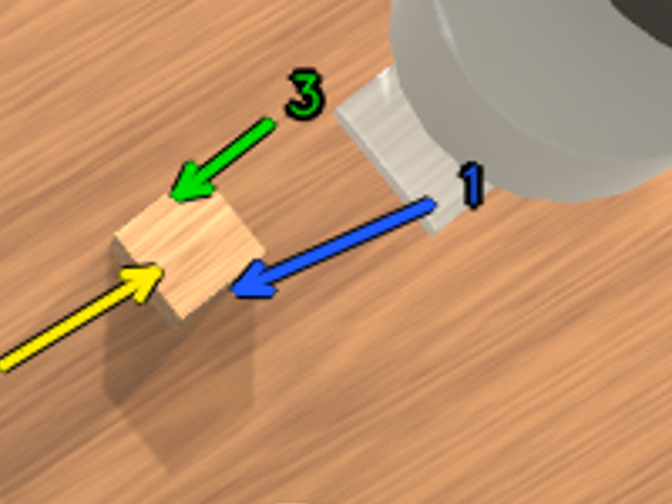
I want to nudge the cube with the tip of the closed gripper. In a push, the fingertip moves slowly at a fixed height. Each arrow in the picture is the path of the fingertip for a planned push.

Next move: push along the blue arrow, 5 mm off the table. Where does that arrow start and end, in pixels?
From (429, 204) to (239, 289)

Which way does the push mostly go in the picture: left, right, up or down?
left

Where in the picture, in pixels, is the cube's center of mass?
(186, 250)

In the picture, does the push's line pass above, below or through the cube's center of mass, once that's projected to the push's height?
Below it

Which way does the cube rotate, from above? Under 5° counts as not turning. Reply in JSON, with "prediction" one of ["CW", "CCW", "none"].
{"prediction": "CW"}
